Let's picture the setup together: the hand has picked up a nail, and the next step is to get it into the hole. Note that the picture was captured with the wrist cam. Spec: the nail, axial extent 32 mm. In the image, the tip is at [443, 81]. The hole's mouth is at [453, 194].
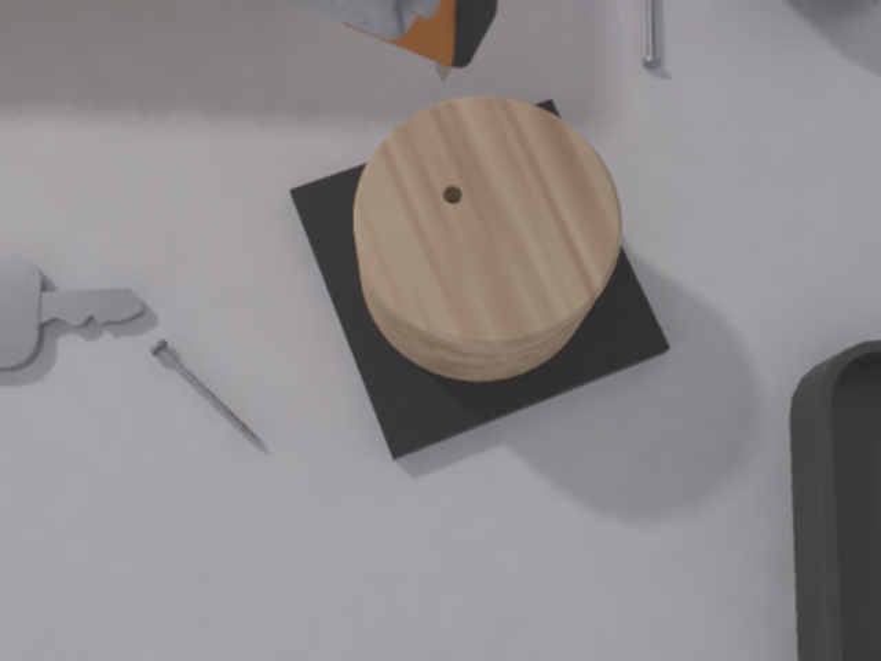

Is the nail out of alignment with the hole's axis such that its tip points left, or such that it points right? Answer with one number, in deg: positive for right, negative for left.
+2

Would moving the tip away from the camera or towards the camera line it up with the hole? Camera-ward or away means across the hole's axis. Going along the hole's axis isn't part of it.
away

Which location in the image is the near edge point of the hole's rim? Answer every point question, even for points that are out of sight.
[452, 203]

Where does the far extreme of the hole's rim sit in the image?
[454, 185]

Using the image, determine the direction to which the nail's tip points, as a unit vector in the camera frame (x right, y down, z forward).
[0.00, 0.31, 0.95]

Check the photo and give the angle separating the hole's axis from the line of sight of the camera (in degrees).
24°

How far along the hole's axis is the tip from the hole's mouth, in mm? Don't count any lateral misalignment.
44 mm

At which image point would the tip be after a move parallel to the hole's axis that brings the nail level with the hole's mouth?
[434, 202]

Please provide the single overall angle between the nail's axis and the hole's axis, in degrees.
3°
